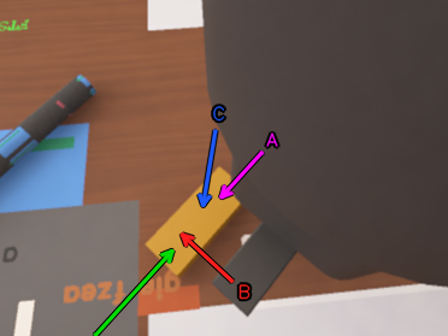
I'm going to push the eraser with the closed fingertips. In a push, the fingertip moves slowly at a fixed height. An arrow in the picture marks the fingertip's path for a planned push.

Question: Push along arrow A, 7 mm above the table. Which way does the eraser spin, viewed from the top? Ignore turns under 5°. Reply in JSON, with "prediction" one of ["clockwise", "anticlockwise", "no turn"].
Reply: {"prediction": "no turn"}
